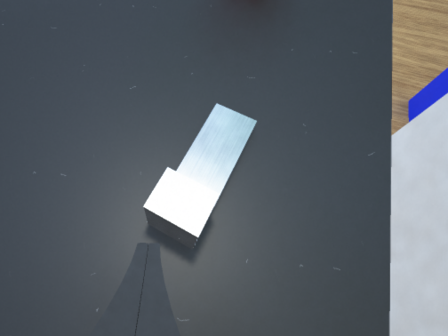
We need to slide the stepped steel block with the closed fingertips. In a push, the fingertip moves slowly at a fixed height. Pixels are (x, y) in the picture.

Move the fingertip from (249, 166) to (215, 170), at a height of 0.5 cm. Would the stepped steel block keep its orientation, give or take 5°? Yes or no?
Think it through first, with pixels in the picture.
In the picture, it goes mostly left.
The center of mass is at (195, 185). Projected to the push's height, it's at (194, 190).
The push's line passes above the center of mass.
Pushing left, above the center of mass, turns it counterclockwise.
Answer: No
